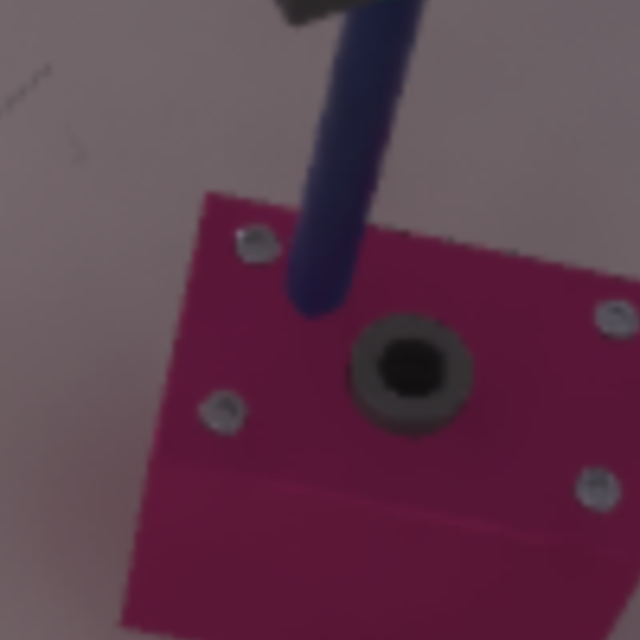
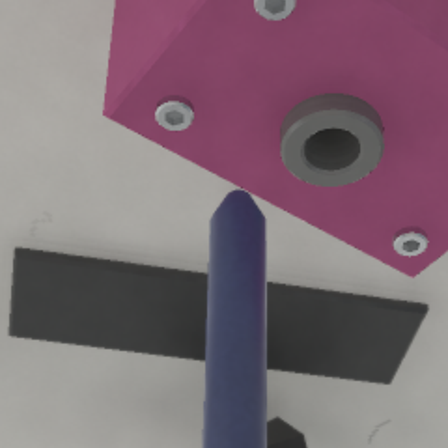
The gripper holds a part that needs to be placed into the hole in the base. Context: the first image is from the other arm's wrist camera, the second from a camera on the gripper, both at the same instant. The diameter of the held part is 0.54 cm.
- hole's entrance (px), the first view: [413, 365]
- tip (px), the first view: [310, 305]
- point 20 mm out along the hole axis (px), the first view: [454, 240]
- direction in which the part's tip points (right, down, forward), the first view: [0.01, 0.49, 0.87]
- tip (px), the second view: [238, 199]
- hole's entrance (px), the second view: [332, 152]
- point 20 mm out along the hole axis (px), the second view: [339, 299]
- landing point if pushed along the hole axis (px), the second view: [239, 125]
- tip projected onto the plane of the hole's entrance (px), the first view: [294, 368]

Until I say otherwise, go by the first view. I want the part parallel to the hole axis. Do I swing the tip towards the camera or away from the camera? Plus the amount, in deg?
0 deg

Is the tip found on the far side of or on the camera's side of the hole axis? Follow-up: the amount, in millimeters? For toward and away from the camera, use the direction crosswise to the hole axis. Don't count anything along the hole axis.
camera's side, 3.7 mm

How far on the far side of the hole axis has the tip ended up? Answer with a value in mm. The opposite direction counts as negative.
-3.7

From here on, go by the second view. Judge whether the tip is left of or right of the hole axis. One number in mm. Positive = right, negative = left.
-9.5

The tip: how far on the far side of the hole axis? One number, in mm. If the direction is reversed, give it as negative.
-4.0

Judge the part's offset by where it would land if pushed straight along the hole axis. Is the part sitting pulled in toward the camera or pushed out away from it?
Pulled in toward the camera, 4.0 mm.
